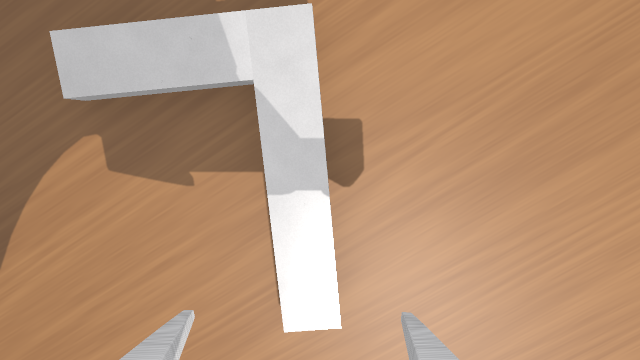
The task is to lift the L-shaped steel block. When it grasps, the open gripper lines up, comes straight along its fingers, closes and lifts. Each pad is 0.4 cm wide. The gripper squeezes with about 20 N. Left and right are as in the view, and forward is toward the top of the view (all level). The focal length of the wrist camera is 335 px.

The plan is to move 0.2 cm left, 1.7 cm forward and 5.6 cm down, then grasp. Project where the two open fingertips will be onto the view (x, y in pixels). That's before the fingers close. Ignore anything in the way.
[230, 222] and [375, 223]

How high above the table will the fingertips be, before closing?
0.6 cm

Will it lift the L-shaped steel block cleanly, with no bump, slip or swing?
No.

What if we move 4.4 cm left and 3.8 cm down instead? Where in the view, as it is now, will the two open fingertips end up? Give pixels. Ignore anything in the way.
[134, 267] and [291, 269]

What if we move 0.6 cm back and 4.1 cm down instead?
[227, 279] and [382, 280]
